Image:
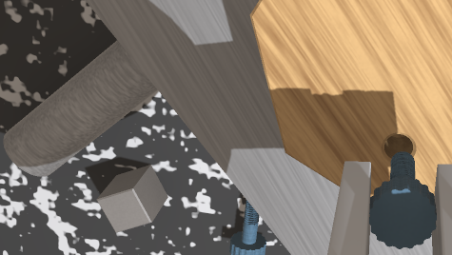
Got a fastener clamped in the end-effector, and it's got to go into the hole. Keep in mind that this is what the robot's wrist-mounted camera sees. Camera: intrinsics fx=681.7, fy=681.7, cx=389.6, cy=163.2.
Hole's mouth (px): [398, 148]
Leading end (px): [402, 162]
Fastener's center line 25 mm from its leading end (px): [402, 213]
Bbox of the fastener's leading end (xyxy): [390, 151, 414, 172]
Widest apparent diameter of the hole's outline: 29 px
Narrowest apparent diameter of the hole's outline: 26 px
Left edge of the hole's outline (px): [384, 148]
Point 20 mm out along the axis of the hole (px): [398, 185]
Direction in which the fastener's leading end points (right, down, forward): [0.02, -0.43, 0.90]
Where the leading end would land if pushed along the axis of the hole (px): [402, 149]
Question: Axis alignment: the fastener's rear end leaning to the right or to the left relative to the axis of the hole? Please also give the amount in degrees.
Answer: 0°
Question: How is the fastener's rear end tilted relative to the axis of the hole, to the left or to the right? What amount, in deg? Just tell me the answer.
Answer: 0°
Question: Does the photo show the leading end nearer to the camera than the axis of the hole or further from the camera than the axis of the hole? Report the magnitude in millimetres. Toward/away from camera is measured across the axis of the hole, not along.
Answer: Further, 0.1 mm
